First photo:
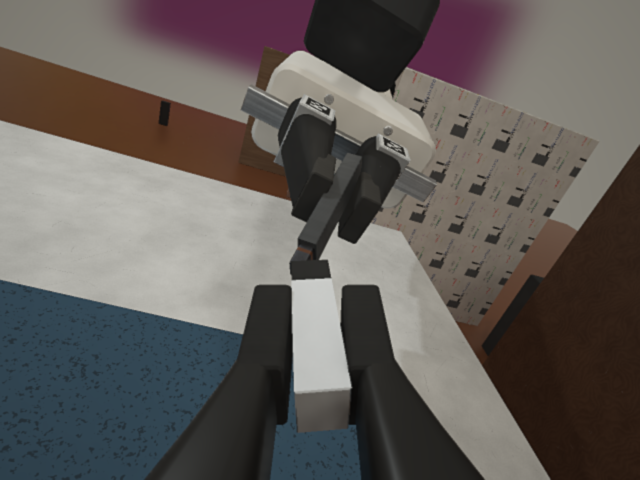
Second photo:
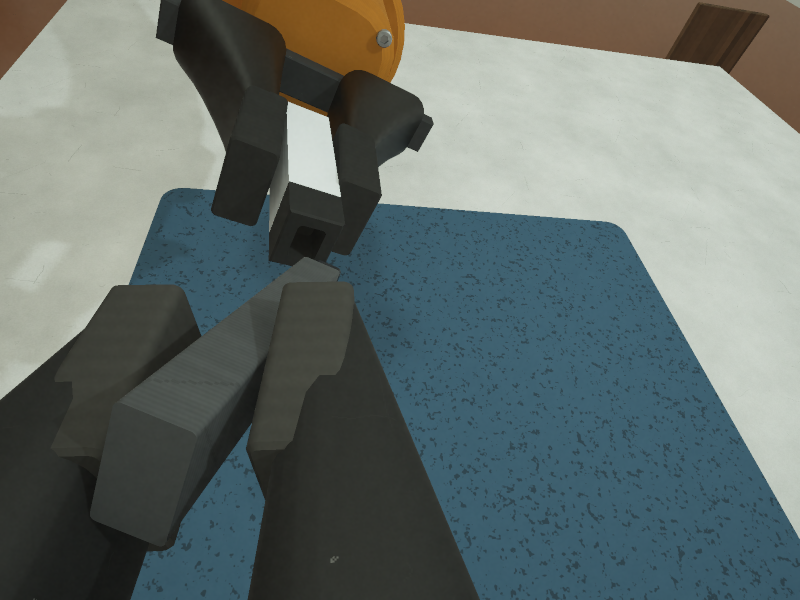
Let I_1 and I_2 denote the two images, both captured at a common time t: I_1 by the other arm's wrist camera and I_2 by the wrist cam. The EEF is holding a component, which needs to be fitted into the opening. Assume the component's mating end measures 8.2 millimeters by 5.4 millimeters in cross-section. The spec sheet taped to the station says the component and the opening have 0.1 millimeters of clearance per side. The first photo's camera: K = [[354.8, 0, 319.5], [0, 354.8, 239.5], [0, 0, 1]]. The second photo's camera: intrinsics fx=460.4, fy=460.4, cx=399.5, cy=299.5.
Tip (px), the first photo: (296, 271)
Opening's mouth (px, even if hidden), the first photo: (309, 278)
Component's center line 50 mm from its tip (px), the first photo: (348, 175)
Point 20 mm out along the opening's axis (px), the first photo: (306, 243)
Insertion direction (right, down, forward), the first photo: [0.08, 0.52, -0.85]
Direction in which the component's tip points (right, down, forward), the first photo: [-0.38, 0.73, -0.57]
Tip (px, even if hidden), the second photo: (322, 282)
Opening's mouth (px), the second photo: (306, 244)
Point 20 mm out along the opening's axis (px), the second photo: (311, 321)
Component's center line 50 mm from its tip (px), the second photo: (181, 434)
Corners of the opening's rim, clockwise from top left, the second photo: (299, 224), (327, 232), (312, 262), (285, 255)
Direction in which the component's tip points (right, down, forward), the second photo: [0.11, -0.32, 0.94]
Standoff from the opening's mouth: 7.1 mm
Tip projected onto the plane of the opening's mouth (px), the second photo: (320, 257)
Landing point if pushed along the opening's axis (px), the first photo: (297, 285)

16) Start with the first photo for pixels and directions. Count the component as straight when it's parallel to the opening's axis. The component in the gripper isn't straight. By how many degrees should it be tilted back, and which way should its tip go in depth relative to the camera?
20.1°, tip toward the camera

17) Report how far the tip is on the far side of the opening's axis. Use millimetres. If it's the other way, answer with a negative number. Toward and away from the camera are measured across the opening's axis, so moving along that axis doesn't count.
2.4

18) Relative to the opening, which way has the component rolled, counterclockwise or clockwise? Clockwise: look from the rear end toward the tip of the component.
Counterclockwise

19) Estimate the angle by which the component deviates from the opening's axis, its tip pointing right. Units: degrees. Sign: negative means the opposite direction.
-27.7

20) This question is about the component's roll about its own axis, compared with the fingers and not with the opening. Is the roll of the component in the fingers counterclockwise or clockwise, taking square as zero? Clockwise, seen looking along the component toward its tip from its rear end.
Clockwise

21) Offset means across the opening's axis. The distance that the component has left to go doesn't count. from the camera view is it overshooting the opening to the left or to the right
to the left

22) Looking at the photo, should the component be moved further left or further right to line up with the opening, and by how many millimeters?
Further right, 3.9 mm
